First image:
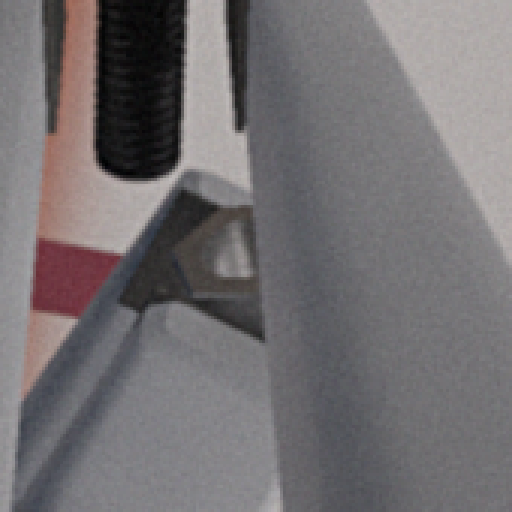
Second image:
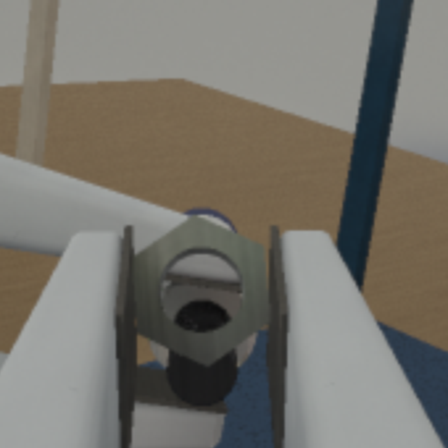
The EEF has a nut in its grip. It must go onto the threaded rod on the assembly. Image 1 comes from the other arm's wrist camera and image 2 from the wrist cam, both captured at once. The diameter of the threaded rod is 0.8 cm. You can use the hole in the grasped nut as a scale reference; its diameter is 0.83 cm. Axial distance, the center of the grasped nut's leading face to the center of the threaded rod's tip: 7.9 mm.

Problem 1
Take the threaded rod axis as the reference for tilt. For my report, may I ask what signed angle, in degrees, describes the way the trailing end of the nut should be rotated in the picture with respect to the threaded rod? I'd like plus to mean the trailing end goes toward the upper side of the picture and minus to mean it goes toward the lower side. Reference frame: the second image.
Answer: -14°

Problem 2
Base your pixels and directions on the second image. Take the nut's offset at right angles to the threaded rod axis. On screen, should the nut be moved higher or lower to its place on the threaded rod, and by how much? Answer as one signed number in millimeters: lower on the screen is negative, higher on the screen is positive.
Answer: -10.2 mm
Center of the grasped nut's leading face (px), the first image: (246, 246)
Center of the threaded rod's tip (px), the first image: (137, 157)
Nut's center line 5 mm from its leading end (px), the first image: (257, 293)
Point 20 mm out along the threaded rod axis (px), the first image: (131, 339)
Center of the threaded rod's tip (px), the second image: (202, 372)
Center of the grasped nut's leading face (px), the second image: (201, 294)
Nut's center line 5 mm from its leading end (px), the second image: (201, 290)
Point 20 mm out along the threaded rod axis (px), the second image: (202, 426)
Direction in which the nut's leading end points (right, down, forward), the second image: [-0.05, 0.16, 0.99]
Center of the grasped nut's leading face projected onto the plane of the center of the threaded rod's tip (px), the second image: (201, 281)
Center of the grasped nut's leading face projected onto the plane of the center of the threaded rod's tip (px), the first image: (251, 172)
